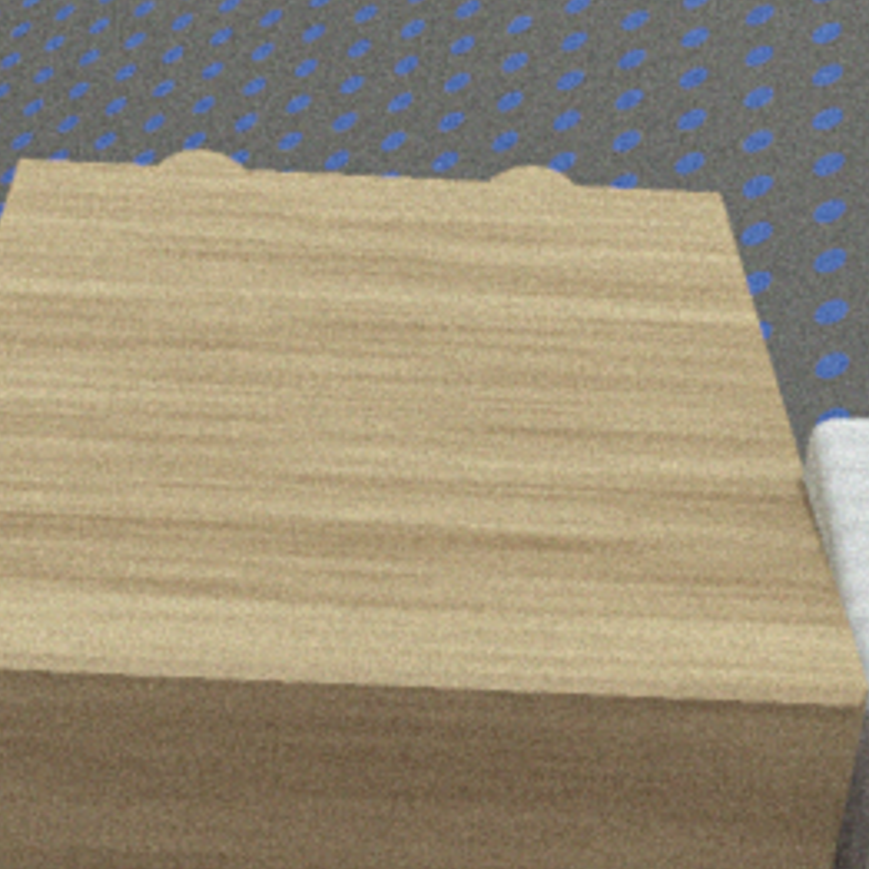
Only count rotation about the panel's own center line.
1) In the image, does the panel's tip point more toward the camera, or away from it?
Away

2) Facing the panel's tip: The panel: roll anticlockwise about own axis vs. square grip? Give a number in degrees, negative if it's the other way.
+3
